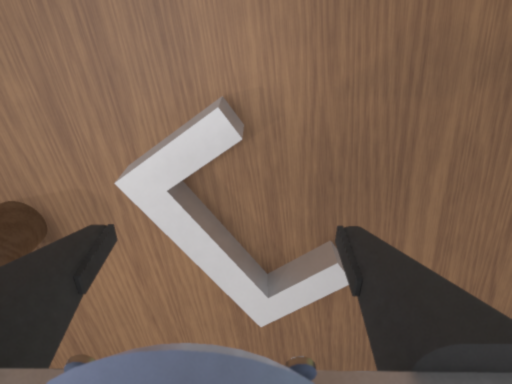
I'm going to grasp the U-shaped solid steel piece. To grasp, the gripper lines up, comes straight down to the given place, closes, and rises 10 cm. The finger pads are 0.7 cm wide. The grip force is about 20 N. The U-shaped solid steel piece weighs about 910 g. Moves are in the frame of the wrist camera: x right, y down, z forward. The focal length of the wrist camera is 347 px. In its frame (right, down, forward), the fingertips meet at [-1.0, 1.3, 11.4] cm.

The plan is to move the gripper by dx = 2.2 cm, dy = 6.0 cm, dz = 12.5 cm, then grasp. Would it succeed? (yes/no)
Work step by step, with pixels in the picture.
Open fingertips: [221, 297] and [326, 298]
Their height above the table: 1.8 cm
Way in: clear.
The fingers overlap it by 0.6 cm from their tips.
They meet a corner or a slope.
That's too steep for friction to hold.
Answer: no

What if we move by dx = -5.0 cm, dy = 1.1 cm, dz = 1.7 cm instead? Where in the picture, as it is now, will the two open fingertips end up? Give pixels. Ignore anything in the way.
[3, 255] and [193, 256]

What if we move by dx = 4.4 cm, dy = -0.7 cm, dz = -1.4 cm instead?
[250, 212] and [498, 214]

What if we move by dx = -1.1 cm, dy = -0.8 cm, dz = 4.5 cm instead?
[132, 202] and [290, 203]

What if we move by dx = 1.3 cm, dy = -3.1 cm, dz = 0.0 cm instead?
[154, 138] and [373, 140]

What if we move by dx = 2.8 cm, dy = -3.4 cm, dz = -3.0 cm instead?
[183, 107] and [479, 109]

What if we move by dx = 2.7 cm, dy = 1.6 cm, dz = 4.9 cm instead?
[216, 254] and [369, 255]

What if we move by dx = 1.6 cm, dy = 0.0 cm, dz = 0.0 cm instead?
[166, 232] and [385, 234]

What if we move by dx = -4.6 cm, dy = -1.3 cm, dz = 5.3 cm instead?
[65, 191] and [214, 192]
